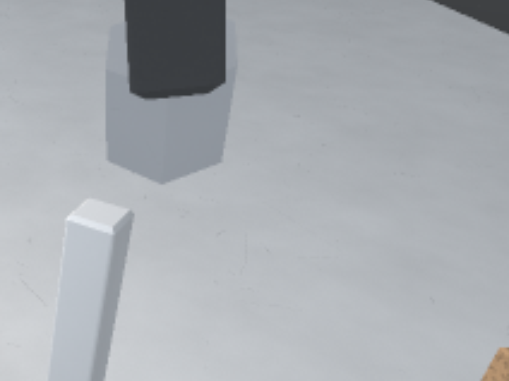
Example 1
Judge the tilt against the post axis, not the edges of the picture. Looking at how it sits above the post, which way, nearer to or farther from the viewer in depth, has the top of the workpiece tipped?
Toward the viewer
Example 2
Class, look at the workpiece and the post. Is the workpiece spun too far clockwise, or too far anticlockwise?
anticlockwise
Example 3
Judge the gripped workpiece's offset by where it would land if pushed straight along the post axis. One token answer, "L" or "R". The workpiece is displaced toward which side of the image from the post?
R
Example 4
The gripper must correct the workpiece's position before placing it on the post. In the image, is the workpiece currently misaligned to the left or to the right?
To the right
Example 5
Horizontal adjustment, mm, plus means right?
-11 mm
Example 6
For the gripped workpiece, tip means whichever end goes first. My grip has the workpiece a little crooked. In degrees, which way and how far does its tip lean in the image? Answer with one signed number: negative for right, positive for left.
-5°
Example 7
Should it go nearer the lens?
No
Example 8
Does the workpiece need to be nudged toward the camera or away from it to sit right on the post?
Away from it
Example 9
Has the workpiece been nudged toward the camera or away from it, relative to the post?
Toward it
